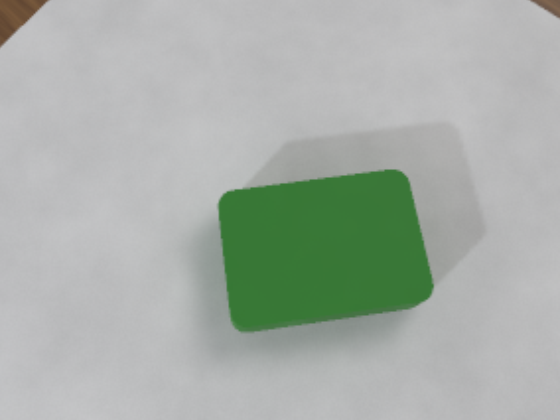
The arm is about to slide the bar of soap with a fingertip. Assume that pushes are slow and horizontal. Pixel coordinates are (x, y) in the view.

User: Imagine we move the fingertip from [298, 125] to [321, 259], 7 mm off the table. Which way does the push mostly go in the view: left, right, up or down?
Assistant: down

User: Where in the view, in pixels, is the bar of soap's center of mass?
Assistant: [320, 249]

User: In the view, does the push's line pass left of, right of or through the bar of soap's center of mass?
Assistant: Through it

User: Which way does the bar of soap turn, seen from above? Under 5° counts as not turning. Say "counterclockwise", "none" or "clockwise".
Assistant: none
